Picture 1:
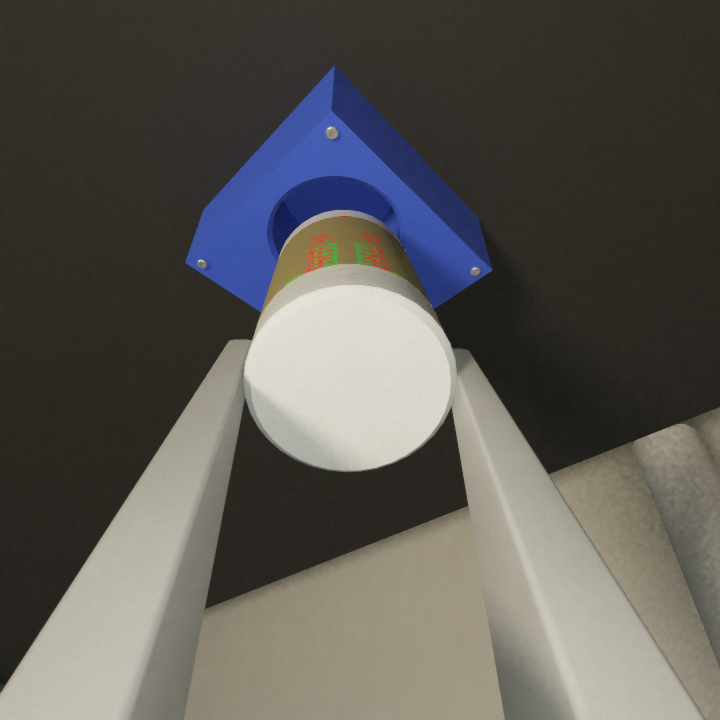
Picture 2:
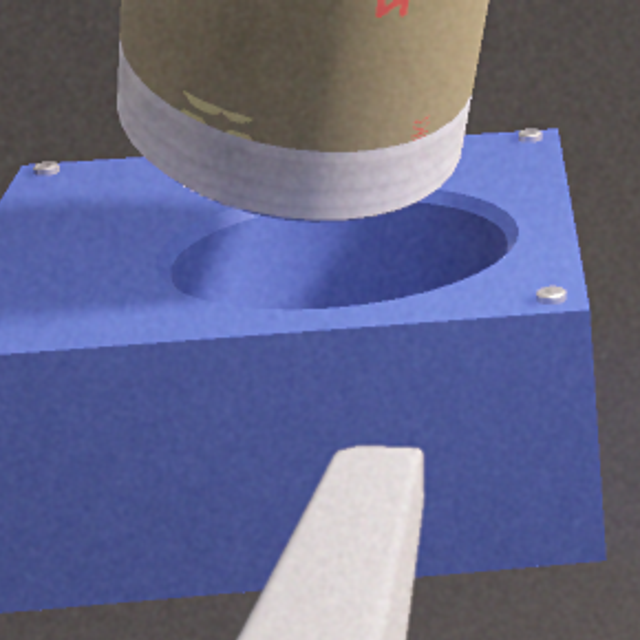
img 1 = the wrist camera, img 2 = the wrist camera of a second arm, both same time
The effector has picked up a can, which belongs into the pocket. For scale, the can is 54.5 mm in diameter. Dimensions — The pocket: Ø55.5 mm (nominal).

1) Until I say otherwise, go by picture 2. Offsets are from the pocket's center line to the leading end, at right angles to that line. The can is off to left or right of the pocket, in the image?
Left
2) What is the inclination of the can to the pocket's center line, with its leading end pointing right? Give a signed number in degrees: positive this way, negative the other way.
-12
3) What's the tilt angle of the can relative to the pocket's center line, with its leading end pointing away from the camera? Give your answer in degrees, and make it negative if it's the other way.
19
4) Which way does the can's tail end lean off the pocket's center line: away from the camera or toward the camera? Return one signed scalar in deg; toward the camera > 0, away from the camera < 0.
19
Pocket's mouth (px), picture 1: (336, 239)
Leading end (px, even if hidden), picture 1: (343, 275)
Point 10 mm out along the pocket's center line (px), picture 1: (335, 253)
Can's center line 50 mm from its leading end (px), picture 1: (346, 321)
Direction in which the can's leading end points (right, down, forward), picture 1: [-0.05, -0.44, 0.90]
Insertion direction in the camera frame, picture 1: [-0.01, -0.74, 0.67]
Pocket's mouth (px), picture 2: (339, 243)
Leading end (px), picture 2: (292, 127)
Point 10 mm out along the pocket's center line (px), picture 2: (332, 185)
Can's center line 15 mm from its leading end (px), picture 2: (301, 46)
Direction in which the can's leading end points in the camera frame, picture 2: [-0.23, 0.71, 0.67]
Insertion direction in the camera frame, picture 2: [0.04, 0.89, 0.46]
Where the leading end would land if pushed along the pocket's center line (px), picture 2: (307, 244)
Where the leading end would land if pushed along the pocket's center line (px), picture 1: (344, 247)
